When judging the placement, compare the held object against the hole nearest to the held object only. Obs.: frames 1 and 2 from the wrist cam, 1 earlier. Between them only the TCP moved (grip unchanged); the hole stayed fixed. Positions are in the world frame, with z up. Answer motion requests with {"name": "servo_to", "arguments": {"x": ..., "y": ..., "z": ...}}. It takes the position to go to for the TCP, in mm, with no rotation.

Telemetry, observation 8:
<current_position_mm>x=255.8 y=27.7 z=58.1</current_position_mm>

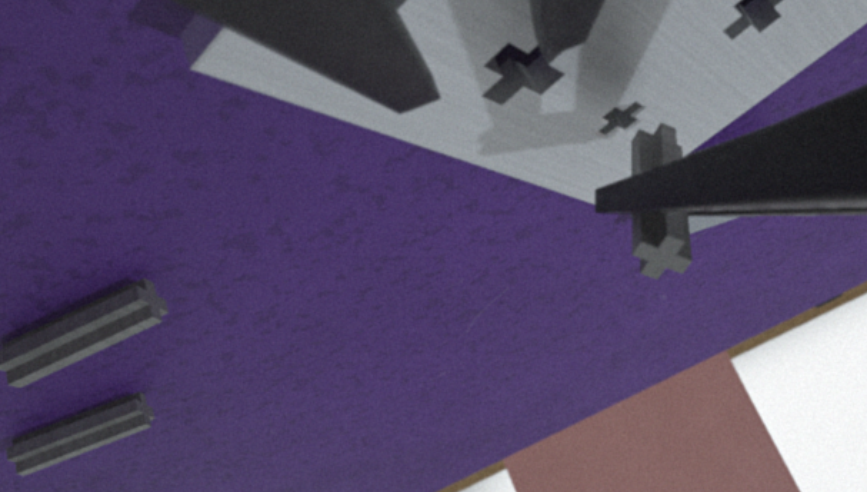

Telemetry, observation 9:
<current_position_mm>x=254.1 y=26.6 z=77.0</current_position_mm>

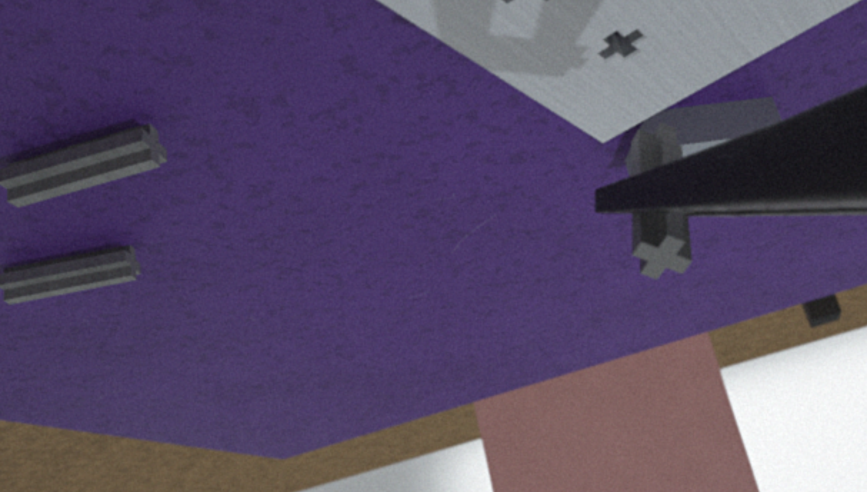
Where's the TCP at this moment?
x=254.1 y=26.6 z=77.0
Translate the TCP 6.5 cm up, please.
{"name": "servo_to", "arguments": {"x": 254.1, "y": 26.6, "z": 142.0}}
